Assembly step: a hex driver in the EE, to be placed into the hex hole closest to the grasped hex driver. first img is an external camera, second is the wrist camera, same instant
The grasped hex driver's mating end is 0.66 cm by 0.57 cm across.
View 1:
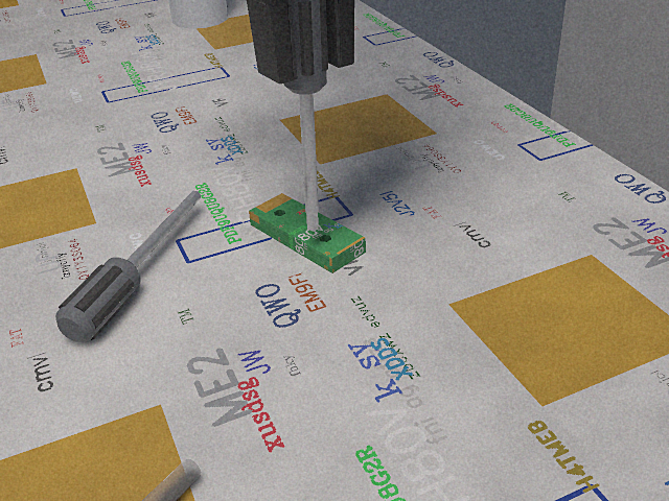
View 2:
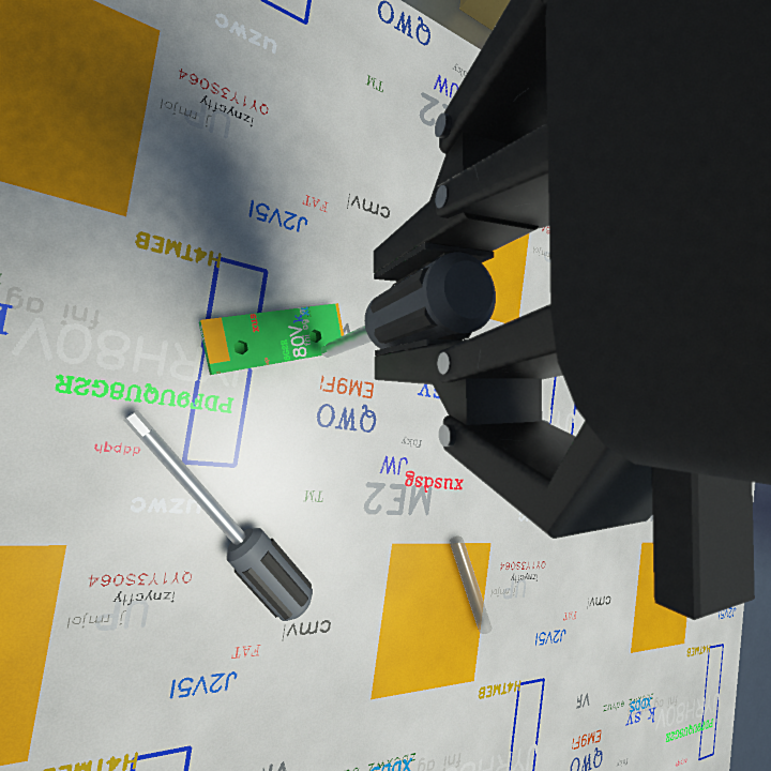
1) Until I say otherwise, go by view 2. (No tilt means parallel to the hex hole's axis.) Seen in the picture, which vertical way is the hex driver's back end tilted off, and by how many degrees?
Up, 4°

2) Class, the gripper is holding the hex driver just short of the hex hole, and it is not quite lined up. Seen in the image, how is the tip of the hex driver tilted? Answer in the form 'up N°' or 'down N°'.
down 4°

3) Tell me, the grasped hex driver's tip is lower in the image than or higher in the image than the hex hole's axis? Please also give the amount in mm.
8 mm lower

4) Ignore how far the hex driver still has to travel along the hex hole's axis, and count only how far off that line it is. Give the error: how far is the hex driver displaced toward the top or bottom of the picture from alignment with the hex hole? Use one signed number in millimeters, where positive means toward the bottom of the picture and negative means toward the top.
+8 mm

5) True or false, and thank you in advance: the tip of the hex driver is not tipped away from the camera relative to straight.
False

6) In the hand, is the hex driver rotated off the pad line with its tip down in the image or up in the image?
down
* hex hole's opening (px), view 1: (325,238)
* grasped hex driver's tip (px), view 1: (312,228)
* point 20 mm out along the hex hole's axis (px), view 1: (323,206)
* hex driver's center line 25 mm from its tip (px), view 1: (310,184)
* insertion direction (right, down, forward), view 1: [0.04, 0.81, 0.58]
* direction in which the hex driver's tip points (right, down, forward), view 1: [0.03, 0.86, 0.51]
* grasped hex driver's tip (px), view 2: (326,351)
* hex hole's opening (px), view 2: (315,336)
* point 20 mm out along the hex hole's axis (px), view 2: (329,332)
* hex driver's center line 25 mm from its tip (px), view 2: (342,344)
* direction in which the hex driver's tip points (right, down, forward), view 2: [-0.40, 0.05, 0.92]
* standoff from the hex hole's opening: 11 mm
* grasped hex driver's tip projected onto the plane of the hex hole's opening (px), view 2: (319,352)
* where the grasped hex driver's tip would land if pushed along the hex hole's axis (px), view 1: (314,245)

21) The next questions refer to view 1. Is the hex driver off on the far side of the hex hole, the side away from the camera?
No

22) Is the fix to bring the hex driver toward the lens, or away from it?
Away from the lens, 6 mm.

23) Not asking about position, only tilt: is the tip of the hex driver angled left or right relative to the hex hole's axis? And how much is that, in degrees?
1° left

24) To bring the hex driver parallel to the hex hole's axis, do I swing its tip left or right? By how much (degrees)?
1° right
